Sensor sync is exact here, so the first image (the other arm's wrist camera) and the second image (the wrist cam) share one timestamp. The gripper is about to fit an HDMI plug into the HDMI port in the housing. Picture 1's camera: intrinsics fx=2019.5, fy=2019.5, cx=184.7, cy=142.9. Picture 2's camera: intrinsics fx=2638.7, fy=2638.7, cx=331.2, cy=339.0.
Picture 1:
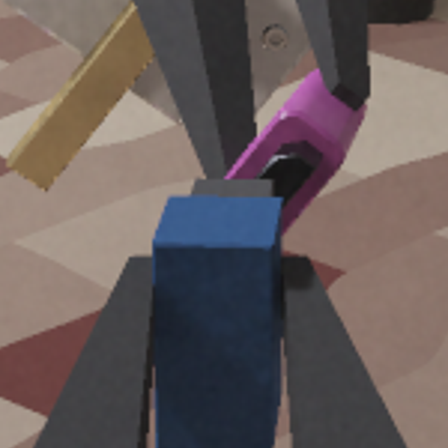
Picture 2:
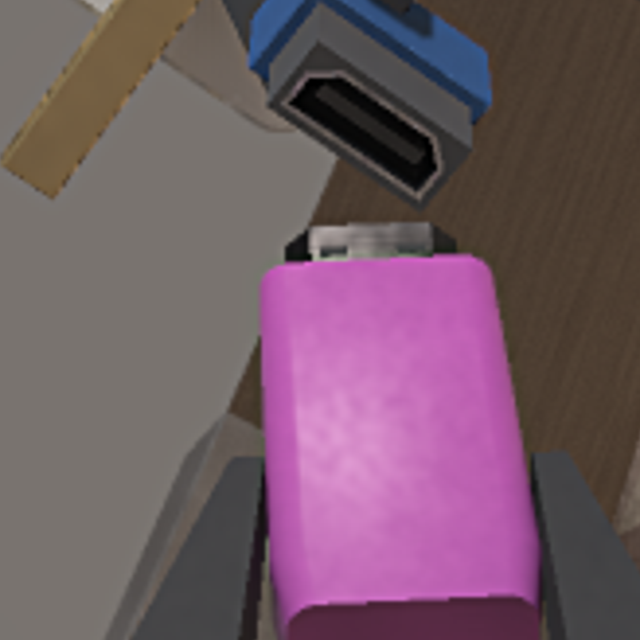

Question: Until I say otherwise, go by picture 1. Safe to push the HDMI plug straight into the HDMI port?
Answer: Not yet. Tilt the HDMI plug's rear end 4° left and 6° to the near side, pivoting on its leading end. Turn it 38° clockwise, as seen from its rear end. Move the HDMI plug 1.4 mm left and 0.6 mm to the near side. Then slide it straight in.

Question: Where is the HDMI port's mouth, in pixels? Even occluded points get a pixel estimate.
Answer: [234, 260]

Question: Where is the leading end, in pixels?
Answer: [261, 203]

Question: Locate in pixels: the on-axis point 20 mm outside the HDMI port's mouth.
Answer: [249, 199]

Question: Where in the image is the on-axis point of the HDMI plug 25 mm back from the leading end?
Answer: [286, 162]

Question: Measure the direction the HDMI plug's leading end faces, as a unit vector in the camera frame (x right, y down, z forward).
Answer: [-0.16, 0.17, -0.97]

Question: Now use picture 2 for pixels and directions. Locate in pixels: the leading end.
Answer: [369, 246]

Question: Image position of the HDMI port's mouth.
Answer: [370, 128]

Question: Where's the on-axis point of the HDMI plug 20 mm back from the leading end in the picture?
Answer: [384, 384]

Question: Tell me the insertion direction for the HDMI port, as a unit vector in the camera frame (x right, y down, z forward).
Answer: [0.01, -0.45, 0.89]

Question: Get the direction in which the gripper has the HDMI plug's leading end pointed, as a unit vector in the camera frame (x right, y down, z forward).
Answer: [-0.04, -0.55, 0.83]

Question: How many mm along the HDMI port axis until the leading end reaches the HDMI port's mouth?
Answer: 21.5 mm

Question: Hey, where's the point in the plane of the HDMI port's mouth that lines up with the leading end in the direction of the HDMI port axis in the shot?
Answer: [370, 144]

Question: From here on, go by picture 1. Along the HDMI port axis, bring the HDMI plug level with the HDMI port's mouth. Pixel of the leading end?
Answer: [246, 269]

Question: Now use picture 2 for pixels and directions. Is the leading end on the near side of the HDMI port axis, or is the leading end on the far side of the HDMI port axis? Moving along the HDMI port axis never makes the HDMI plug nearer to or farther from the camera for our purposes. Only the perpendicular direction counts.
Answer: far side
